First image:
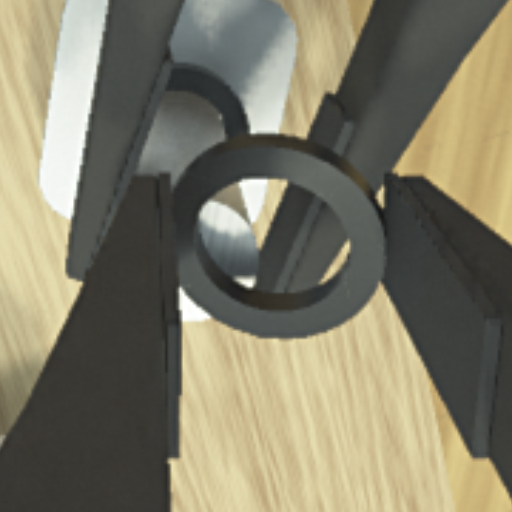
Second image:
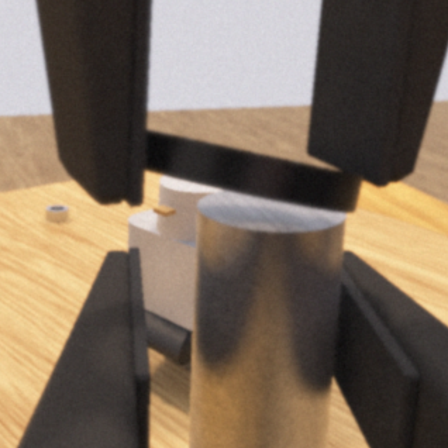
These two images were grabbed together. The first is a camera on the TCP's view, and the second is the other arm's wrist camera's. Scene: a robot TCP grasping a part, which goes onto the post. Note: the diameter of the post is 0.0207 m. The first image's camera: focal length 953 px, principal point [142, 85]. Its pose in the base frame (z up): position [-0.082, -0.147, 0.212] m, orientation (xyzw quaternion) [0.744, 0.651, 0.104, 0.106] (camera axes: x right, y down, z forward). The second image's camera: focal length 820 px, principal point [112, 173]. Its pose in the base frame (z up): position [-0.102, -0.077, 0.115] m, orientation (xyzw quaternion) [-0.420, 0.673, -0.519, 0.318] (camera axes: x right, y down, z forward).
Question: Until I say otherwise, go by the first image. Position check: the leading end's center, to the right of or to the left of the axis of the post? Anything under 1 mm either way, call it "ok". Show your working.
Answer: Leading end at [274, 230], post at [192, 260]
Gap along the axis ≈ 6.7 mm
Pushed straight on, it lands at [267, 210]
Its miss has a component of 84.9 px right
Scale that way ≈ 6.58 px/mm
Offset = 84.9 / 6.58 = 12.9 mm
Final answer: Right

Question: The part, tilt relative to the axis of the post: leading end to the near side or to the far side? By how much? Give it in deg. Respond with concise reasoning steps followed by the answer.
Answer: Leading end at [274, 230]
10 mm back along its center line: [265, 268]
If it were straight, that would be at [285, 262]
The difference has a component of 3.3 px to the far side
At about 6.66 px/mm, that's 3.3 / 6.66 = 0.5 mm
Its back end leans asin(0.5 / 10) = 3° that way, so its leading end points to the near side
Final answer: Near side, 3°

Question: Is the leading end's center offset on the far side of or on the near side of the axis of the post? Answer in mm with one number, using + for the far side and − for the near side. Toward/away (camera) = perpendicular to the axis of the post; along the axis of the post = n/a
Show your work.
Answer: The first image: leading end at [274, 230], post at [192, 260]
The second image: leading end at [227, 184], post at [270, 208]
Let g be the gap along the axis, d the offset away from the first image's camera, and s the offset to the right in the first image
s ≈ 12.9 mm
In the first image it looks -2.8 mm out along the axis: 0.47 g + 0.88 d - 0.08 s = -2.8
In the second image it looks 2.7 mm out along the axis: 0.96 g + 0.21 d - 0.2 s = 2.7
Solving: g = 6.7 mm, d = -5.6 mm
Final answer: -5.6
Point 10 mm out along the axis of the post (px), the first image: [196, 293]
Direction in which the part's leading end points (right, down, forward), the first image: [0.24, -0.39, 0.89]
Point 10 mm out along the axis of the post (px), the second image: [274, 138]
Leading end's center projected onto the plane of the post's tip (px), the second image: [225, 234]

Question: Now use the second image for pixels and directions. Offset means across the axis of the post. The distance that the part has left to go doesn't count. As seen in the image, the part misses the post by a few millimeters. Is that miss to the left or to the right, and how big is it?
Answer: To the left, 5.8 mm

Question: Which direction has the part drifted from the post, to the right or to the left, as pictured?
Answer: It has drifted to the left.
